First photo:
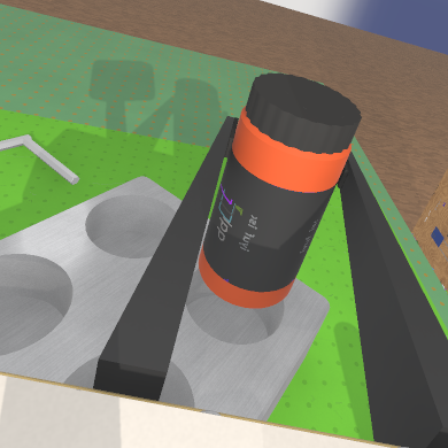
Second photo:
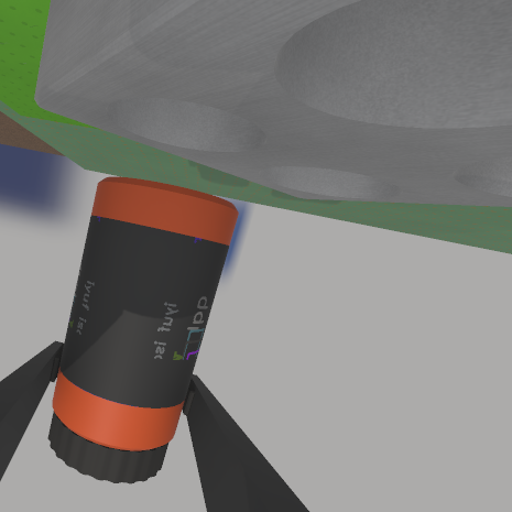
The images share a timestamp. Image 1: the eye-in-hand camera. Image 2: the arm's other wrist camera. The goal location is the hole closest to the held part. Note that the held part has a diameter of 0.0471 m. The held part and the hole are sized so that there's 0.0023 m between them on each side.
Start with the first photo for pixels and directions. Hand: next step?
It's lined up and straight, so guide it straight in.
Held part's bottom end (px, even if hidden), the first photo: (245, 270)
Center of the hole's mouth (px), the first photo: (235, 297)
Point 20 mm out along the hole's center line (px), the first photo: (246, 269)
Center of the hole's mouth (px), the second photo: (183, 128)
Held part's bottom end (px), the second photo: (168, 193)
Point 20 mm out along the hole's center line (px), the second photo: (167, 192)
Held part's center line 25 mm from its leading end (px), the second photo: (149, 266)
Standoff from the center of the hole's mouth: 20 mm
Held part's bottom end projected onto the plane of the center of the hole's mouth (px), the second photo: (184, 128)
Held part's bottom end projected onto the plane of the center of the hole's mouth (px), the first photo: (235, 298)
